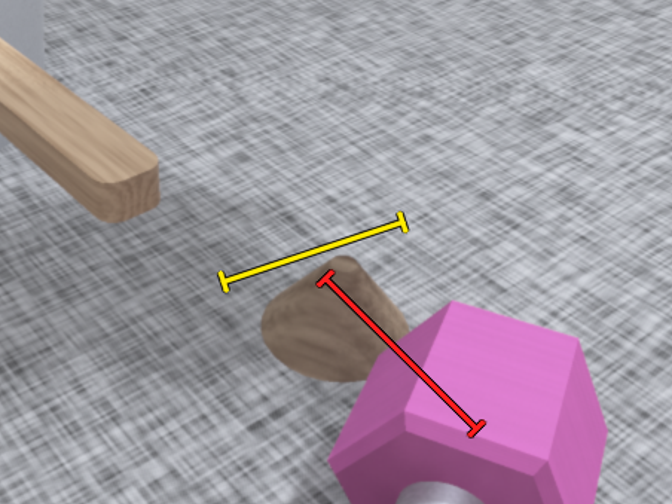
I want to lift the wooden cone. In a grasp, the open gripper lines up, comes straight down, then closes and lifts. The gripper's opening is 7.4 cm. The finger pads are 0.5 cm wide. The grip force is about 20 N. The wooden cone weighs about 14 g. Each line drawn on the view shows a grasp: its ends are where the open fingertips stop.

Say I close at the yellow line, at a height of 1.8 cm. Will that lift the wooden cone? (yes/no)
no
